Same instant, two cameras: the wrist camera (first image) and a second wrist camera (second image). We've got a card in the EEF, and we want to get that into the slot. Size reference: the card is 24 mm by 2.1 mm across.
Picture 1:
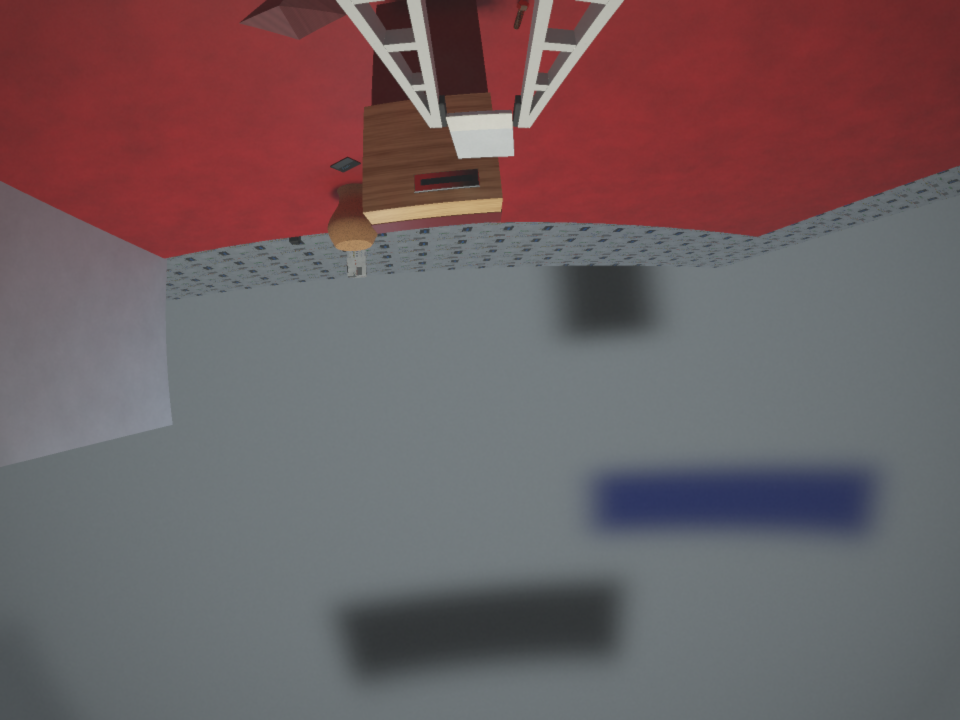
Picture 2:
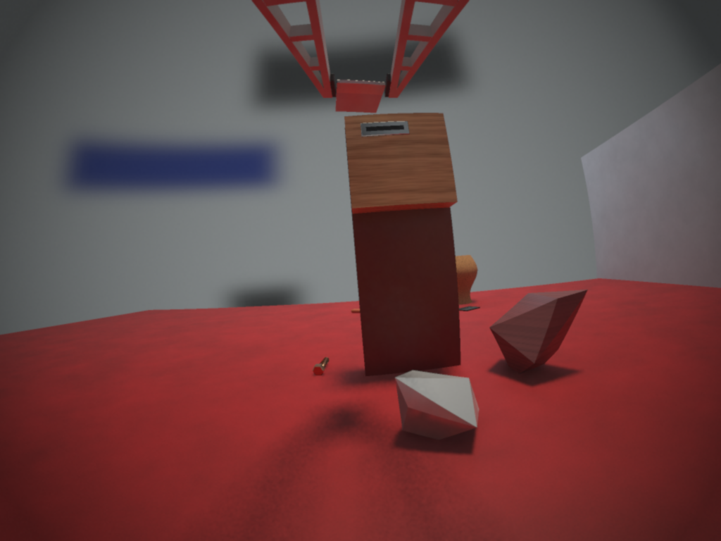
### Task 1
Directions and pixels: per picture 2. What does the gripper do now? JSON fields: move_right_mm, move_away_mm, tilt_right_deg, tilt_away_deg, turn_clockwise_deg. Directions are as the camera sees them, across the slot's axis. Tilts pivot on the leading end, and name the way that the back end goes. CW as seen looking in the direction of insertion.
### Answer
{"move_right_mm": 18.9, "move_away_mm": 1.9, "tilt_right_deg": -6, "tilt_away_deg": 1, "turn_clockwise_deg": -5}
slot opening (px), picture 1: [446, 179]
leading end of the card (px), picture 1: [486, 155]
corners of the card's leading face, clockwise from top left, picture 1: [458, 154], [513, 152], [514, 156], [458, 158]
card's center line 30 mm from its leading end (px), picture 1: [479, 115]
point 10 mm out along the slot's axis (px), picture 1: [444, 170]
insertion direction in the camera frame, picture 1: [0.00, 0.00, 1.00]
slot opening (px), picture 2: [385, 128]
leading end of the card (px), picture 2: [355, 110]
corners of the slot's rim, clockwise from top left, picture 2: [365, 126], [403, 125], [404, 129], [366, 131]
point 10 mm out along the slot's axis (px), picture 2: [386, 121]
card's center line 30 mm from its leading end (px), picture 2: [361, 84]
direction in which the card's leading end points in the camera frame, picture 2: [-0.10, -0.03, 0.99]
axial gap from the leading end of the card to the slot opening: 24.2 mm
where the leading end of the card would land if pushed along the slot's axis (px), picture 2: [356, 128]
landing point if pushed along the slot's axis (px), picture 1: [485, 178]
